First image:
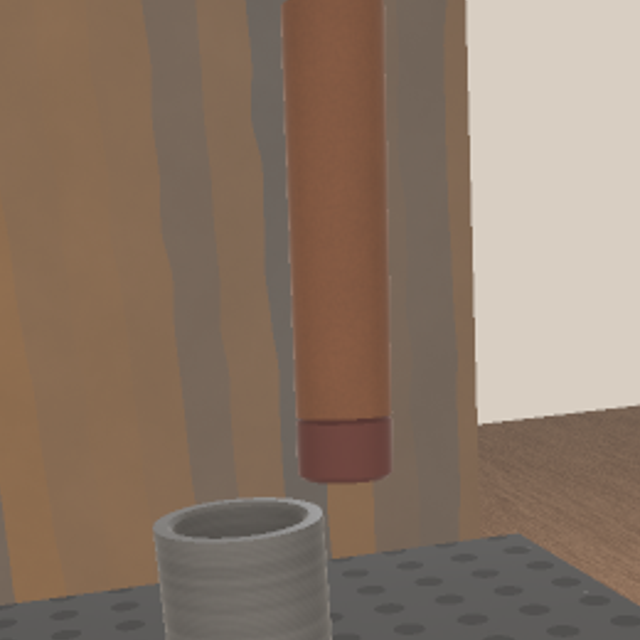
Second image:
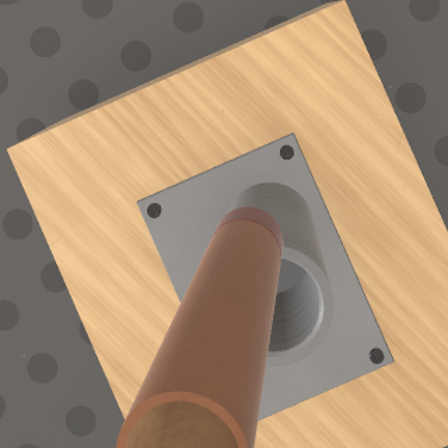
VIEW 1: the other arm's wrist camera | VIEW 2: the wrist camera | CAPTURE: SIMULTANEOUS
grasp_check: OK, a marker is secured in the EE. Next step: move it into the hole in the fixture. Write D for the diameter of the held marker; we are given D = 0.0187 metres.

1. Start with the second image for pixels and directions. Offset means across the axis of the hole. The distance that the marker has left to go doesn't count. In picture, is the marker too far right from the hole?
No
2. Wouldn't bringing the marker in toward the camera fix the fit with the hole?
No
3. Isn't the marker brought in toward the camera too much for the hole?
Yes
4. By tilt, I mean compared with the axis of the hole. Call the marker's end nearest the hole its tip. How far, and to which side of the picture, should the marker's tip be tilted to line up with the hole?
5° to the left
